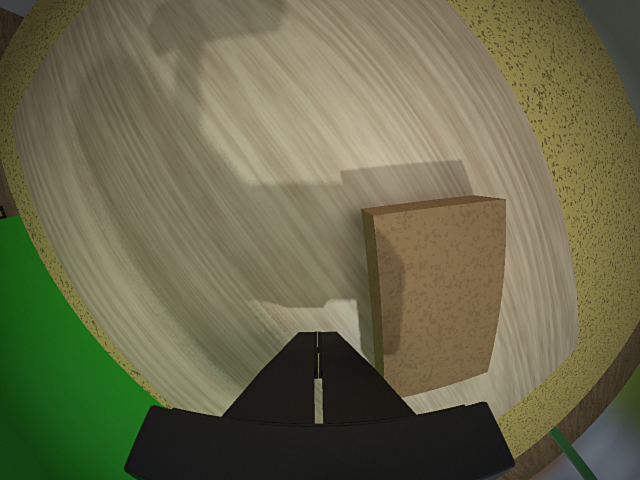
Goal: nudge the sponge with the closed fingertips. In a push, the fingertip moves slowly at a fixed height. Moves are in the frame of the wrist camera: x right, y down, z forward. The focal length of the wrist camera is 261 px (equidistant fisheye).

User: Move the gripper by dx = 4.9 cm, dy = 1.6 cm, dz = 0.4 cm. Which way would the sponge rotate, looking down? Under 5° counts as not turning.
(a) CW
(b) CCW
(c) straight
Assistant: b

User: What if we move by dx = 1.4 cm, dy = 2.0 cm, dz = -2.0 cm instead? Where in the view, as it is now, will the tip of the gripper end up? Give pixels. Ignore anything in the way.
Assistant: (348, 389)
